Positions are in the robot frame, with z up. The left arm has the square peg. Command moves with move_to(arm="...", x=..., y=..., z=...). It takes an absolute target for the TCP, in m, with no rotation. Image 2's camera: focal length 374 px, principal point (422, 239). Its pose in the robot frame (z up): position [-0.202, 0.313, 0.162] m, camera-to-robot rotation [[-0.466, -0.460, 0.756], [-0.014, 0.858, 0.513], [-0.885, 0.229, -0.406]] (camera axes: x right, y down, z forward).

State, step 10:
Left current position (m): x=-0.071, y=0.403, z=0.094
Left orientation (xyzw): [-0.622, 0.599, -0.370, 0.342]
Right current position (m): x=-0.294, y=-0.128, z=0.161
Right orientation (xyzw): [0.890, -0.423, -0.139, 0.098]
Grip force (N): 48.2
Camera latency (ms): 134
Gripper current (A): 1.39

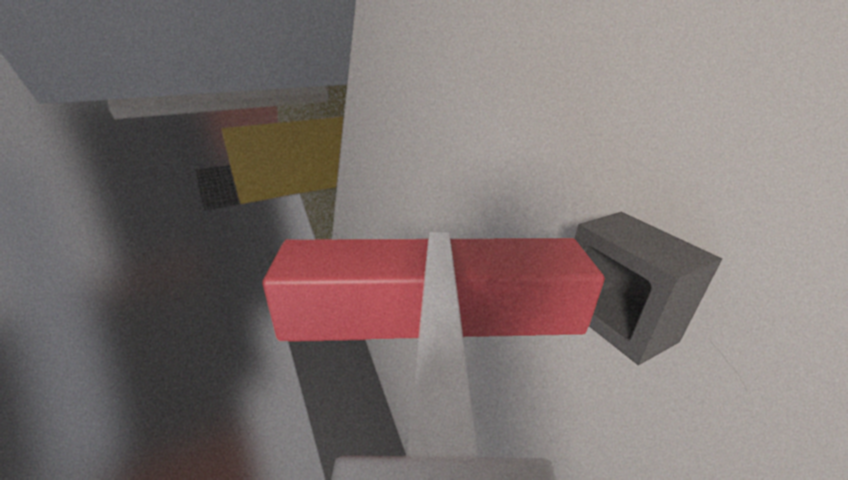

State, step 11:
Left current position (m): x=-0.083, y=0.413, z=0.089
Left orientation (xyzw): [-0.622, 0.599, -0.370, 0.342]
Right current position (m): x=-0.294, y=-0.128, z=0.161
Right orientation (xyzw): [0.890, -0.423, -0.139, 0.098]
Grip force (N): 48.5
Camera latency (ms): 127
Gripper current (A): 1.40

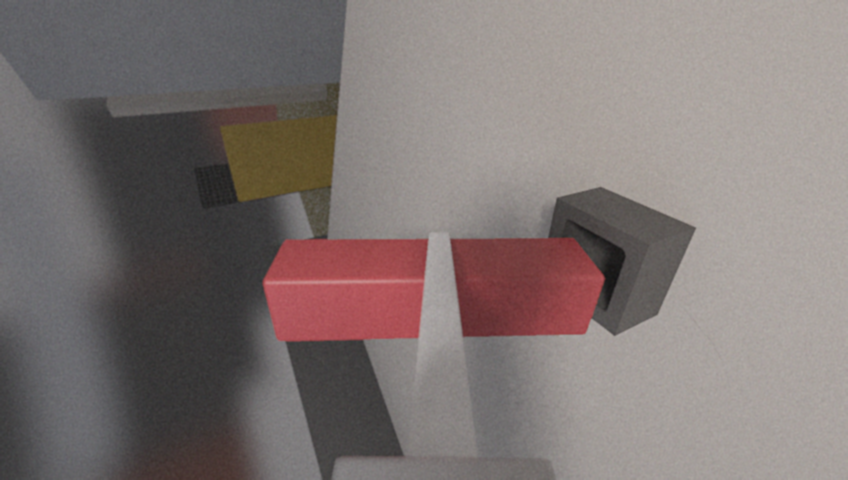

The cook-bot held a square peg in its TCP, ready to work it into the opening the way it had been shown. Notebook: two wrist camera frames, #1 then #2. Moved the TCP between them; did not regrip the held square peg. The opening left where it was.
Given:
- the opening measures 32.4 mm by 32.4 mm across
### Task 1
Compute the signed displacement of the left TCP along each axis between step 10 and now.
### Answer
x=-0.012, y=0.010, z=-0.005

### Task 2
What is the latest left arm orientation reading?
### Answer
[-0.622, 0.599, -0.370, 0.342]

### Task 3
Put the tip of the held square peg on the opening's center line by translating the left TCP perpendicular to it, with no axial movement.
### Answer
move_to(arm="left", x=-0.077, y=0.409, z=0.089)
